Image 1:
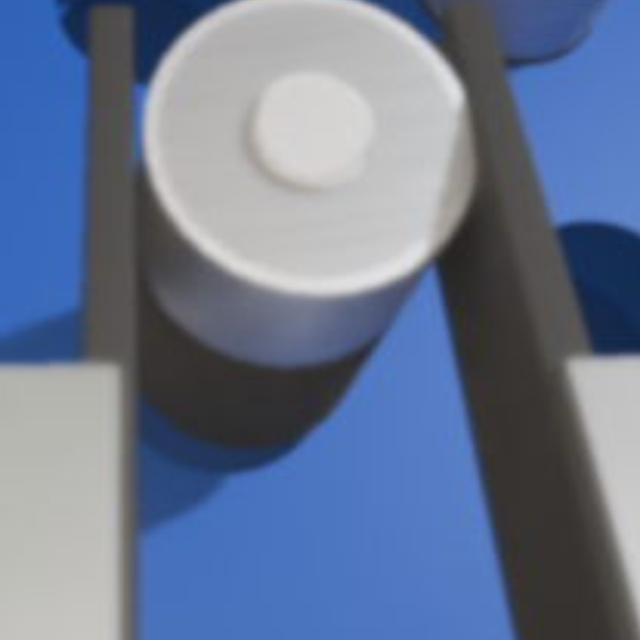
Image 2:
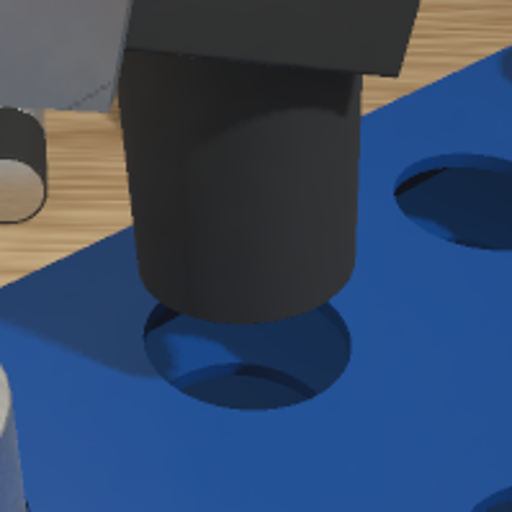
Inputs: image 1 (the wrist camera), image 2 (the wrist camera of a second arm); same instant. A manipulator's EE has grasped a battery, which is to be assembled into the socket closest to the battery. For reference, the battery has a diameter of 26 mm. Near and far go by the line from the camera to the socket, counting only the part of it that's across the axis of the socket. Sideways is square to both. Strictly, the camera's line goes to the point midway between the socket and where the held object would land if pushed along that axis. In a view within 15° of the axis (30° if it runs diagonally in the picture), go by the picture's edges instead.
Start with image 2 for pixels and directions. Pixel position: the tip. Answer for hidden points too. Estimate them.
[246, 260]

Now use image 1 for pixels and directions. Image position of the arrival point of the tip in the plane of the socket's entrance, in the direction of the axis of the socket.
[219, 368]

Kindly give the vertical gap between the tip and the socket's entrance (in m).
0.0128 m

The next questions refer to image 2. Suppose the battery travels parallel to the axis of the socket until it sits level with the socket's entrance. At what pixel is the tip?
[240, 340]

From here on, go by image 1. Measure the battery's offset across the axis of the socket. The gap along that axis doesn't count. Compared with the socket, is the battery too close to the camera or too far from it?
Too close

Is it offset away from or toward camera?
Toward

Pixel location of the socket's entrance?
[217, 359]

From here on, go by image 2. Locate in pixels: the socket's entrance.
[247, 336]

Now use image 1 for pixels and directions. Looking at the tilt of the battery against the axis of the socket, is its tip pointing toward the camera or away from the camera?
Away

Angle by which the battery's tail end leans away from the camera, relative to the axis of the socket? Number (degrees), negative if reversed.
-4.7

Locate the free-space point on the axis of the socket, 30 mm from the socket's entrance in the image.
[272, 258]

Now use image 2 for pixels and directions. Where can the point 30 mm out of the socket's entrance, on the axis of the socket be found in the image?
[262, 130]

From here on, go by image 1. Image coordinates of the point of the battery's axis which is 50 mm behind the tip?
[311, 132]

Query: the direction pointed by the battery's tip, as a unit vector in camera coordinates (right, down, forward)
[-0.05, 0.45, 0.89]

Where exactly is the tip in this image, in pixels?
[240, 330]

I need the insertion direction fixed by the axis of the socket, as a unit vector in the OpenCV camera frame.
[-0.13, 0.49, 0.86]

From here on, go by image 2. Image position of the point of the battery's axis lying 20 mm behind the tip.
[239, 107]
